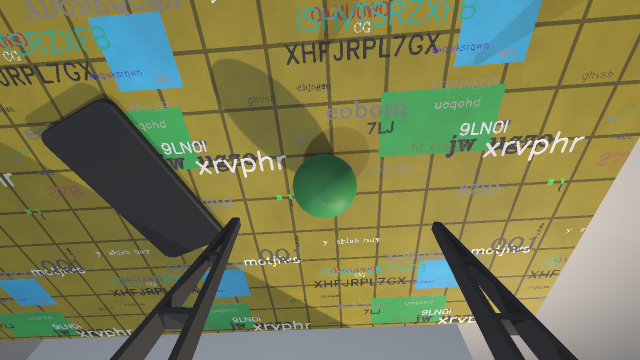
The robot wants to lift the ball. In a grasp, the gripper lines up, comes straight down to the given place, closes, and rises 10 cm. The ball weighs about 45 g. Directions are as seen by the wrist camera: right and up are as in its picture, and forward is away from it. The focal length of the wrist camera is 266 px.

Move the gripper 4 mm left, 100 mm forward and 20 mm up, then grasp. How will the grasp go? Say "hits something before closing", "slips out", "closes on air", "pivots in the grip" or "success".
success

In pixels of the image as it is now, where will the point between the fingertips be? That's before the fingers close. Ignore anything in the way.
(324, 180)
